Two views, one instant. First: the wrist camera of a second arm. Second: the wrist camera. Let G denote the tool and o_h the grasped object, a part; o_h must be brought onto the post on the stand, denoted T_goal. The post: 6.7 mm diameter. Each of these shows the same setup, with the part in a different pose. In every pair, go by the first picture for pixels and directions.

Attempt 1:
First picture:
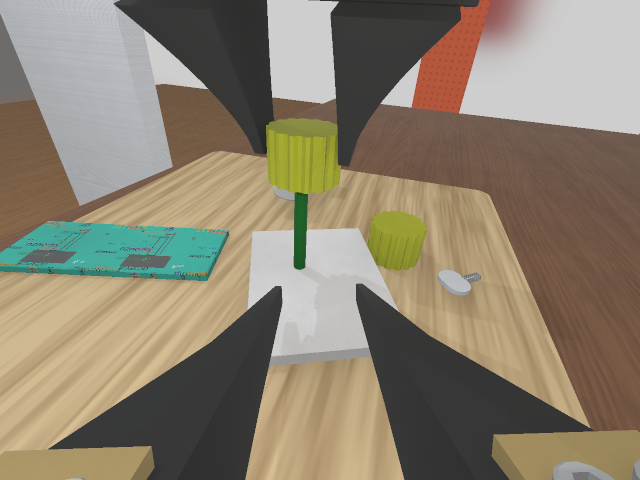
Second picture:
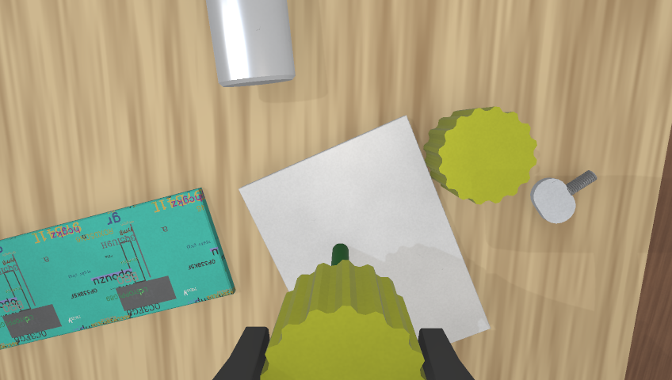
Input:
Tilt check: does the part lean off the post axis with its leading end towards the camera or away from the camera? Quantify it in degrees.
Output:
0°
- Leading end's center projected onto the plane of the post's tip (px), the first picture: (303, 193)
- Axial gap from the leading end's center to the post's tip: 7.4 mm

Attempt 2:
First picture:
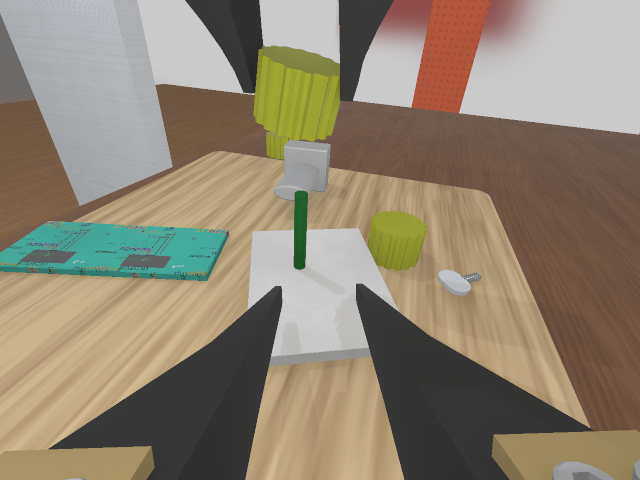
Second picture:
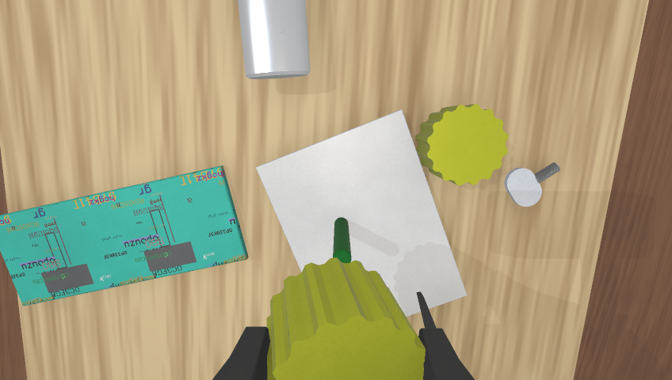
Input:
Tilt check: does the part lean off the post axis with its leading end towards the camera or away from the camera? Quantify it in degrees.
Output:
Away, 9°
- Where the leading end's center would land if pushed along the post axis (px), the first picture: (293, 194)
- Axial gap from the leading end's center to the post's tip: 33.1 mm

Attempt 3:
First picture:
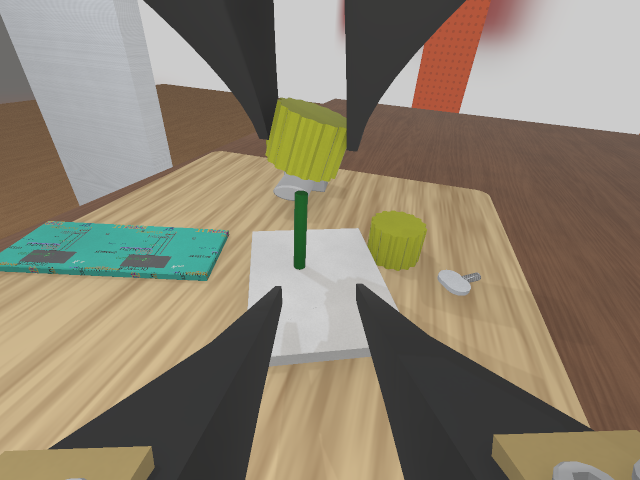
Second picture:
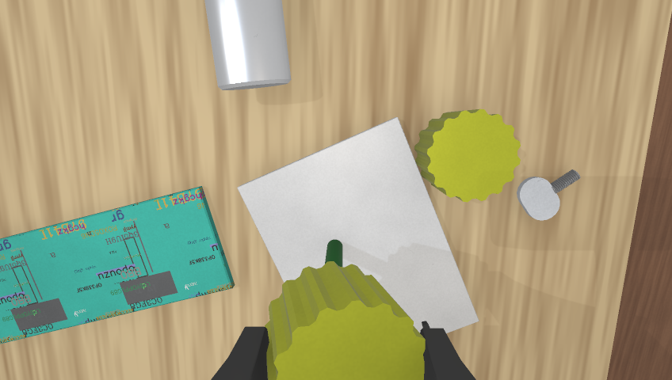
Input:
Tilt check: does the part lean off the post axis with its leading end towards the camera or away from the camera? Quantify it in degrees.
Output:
Away, 2°
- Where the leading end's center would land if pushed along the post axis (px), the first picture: (301, 192)
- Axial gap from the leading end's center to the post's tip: 14.3 mm

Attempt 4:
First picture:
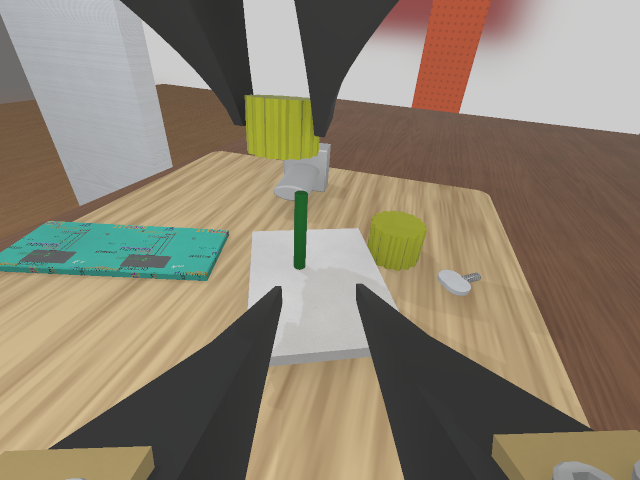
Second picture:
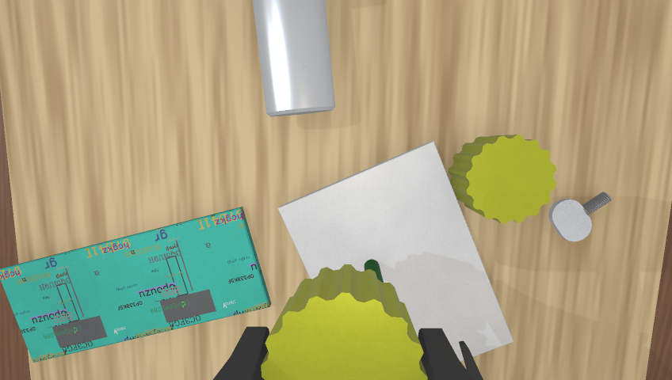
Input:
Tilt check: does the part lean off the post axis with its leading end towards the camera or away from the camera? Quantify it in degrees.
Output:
Towards, 6°
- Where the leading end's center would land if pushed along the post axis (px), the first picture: (283, 185)
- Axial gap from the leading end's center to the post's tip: 17.0 mm
